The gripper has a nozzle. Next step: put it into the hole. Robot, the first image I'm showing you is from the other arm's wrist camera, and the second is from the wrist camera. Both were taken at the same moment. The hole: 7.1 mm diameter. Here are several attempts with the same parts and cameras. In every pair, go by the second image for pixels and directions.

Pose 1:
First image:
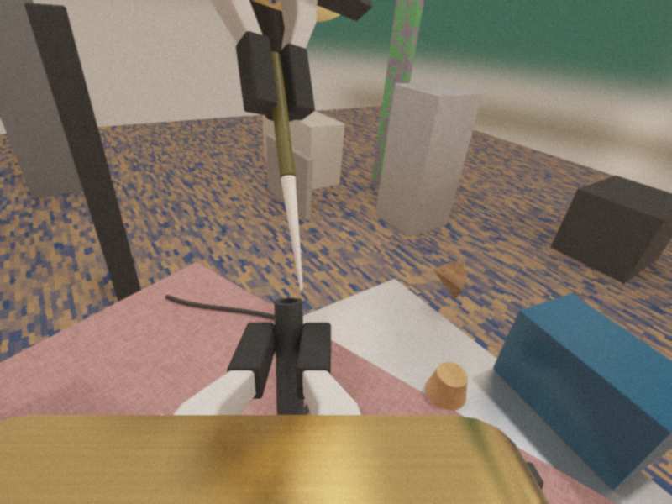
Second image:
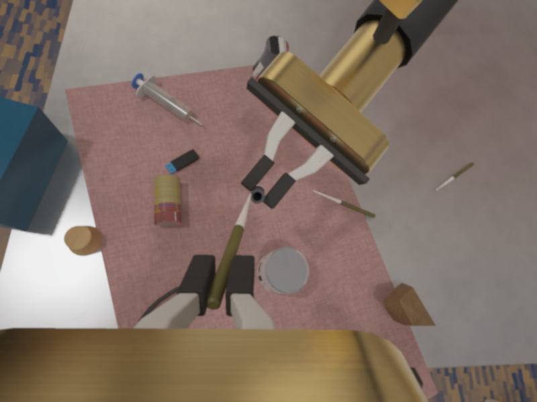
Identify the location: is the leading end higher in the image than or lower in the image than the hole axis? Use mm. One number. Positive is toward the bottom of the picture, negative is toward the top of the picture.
-1.9

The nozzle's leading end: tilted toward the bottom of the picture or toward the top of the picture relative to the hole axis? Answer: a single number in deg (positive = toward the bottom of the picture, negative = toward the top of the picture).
-21
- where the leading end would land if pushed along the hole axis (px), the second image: [250, 193]

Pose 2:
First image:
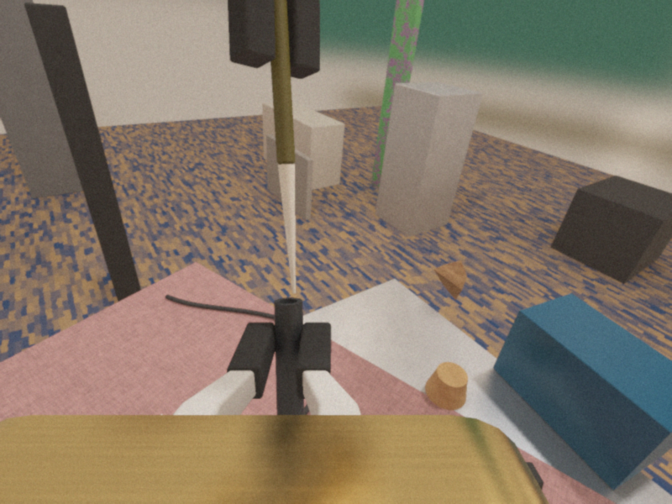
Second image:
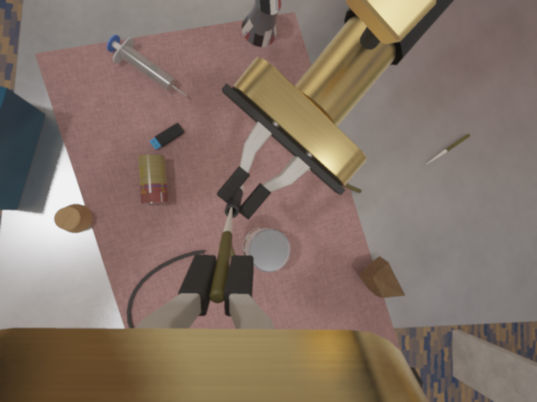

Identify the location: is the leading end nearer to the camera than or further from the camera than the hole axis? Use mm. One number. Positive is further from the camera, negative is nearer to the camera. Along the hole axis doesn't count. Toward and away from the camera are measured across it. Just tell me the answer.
-4.3
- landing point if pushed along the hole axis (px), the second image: [232, 206]
